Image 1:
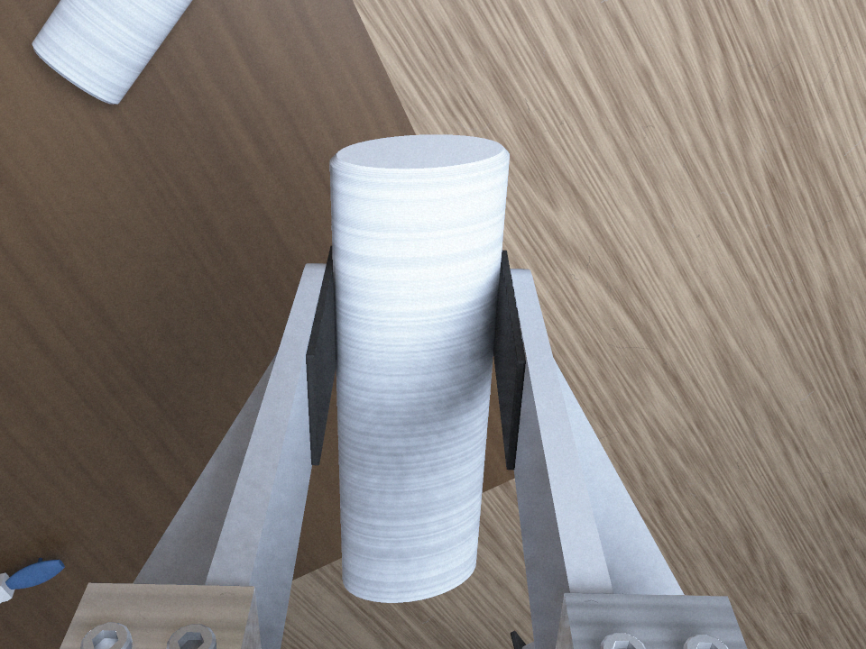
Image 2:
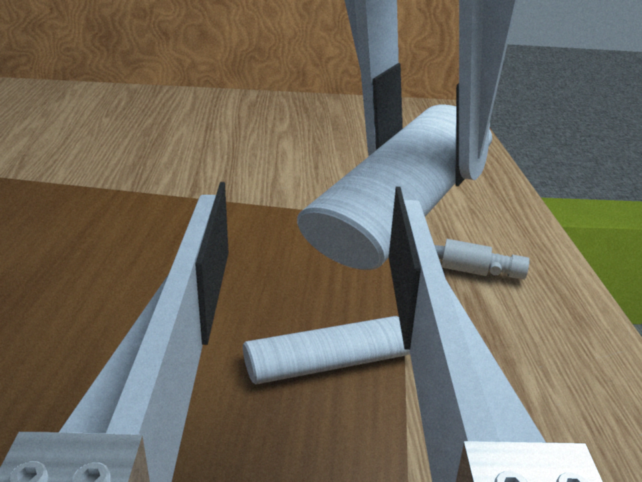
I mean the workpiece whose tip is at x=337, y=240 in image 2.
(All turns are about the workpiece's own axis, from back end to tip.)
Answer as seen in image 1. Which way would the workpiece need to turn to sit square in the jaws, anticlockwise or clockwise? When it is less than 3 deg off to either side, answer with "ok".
Clockwise

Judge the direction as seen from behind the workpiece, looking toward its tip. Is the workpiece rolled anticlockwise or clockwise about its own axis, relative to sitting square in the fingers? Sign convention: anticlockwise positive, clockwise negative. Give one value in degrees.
16

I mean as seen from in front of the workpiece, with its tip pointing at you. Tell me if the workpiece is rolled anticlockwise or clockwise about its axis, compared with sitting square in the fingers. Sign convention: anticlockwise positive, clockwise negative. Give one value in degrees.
-16

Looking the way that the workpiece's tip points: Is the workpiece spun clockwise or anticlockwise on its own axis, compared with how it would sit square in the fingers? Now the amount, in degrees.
16 deg anticlockwise
